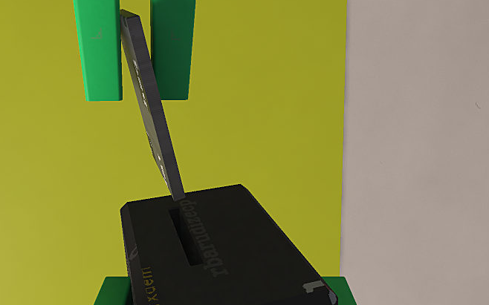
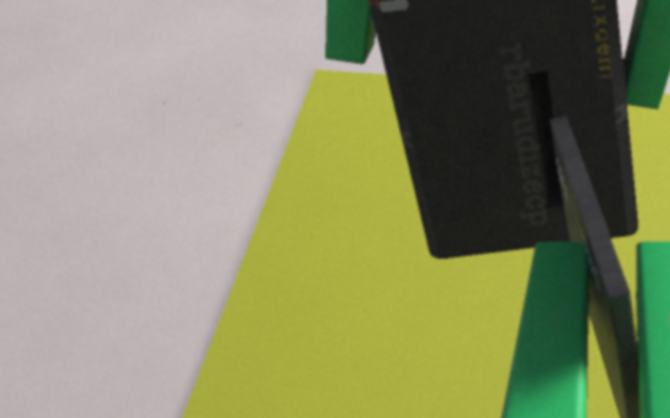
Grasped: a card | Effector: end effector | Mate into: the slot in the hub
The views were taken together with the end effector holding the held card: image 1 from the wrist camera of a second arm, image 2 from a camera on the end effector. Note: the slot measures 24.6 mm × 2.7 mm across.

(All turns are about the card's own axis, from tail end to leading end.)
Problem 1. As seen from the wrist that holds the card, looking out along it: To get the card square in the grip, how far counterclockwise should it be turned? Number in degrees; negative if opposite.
-6
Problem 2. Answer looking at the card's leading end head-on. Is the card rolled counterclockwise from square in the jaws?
No
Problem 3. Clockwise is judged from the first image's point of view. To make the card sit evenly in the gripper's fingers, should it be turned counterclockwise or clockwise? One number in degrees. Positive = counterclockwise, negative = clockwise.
-6
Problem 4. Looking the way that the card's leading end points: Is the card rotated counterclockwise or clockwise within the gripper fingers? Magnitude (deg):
Counterclockwise, 6 deg
